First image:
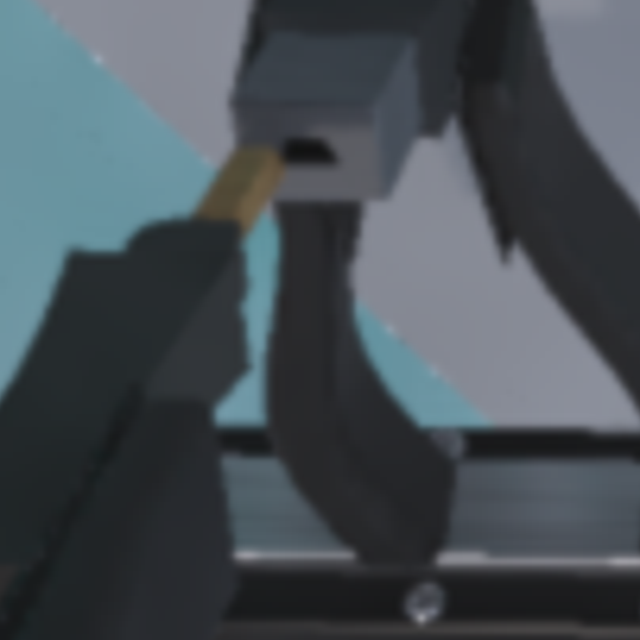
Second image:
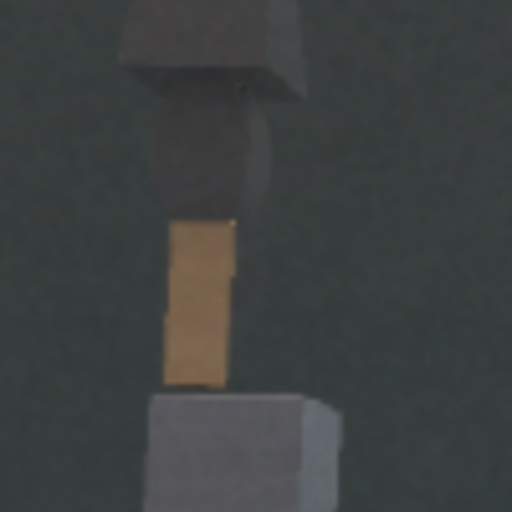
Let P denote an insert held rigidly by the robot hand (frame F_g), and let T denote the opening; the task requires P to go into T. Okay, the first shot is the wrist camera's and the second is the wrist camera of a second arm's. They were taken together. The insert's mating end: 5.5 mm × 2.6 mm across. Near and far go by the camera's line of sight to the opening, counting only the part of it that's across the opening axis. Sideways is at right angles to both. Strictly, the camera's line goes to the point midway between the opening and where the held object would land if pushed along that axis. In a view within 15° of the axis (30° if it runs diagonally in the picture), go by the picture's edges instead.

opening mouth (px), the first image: [307, 152]
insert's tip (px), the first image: [255, 159]
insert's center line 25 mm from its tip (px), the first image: [174, 289]
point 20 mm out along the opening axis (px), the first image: [248, 252]
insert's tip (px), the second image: [199, 387]
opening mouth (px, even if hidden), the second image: [248, 401]
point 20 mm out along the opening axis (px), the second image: [258, 188]
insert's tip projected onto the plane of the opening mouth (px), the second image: [198, 401]
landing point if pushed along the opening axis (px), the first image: [259, 153]

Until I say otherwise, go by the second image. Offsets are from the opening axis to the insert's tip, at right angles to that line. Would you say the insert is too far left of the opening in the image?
Yes

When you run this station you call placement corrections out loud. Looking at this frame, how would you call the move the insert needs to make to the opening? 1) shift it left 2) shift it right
2

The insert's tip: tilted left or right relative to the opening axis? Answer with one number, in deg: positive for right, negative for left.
0.0

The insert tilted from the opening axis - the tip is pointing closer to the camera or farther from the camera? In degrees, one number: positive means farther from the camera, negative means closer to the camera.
0.0
